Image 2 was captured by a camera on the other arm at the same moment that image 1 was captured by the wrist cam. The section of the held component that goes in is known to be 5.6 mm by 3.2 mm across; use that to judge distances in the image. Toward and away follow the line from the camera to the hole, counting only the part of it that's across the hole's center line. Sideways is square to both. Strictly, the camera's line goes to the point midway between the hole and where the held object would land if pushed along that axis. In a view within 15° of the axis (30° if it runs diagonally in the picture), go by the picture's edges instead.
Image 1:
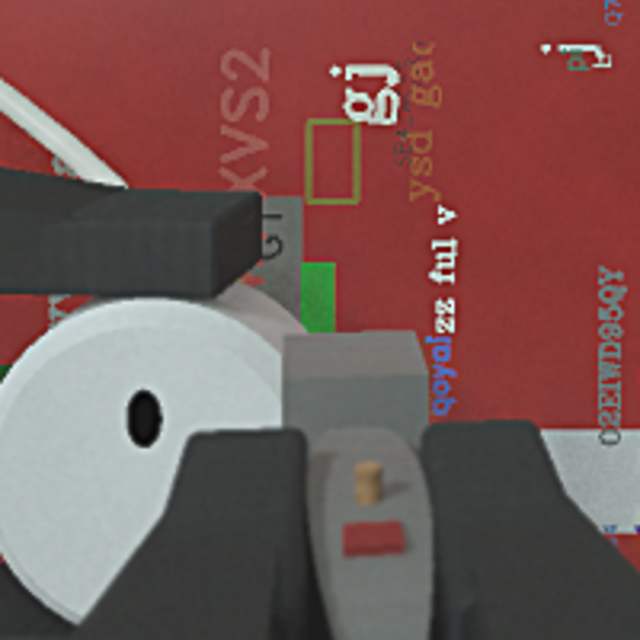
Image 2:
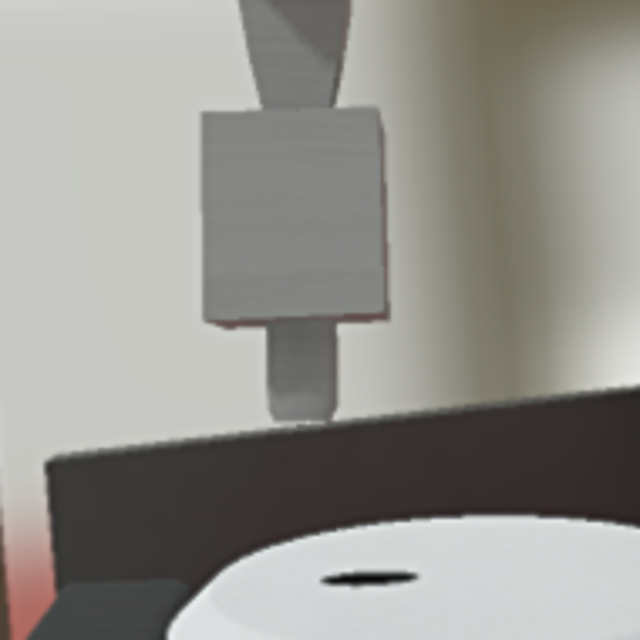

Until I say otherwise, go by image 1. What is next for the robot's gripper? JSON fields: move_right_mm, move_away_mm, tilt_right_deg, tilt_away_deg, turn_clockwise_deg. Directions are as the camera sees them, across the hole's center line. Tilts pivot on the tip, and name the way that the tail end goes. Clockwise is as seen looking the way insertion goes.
{"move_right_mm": -16.0, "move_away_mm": 16.9, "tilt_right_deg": -6, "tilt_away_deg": 6, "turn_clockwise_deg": 0}
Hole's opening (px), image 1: [144, 418]
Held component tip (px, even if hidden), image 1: [347, 380]
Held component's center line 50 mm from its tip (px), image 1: [369, 582]
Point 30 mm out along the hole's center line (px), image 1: [52, 534]
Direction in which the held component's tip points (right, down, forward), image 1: [-0.15, -0.02, 0.99]
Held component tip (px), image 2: [303, 422]
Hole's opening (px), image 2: [369, 578]
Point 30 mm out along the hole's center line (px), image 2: [369, 112]
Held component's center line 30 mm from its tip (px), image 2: [296, 53]
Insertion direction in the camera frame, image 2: [0.01, 1.00, -0.04]
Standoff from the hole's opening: 6.7 mm
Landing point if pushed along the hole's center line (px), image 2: [303, 507]
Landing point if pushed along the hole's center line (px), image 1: [354, 362]
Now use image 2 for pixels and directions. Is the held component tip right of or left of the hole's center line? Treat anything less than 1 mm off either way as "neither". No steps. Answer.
Left
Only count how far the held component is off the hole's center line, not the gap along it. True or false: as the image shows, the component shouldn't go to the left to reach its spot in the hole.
True
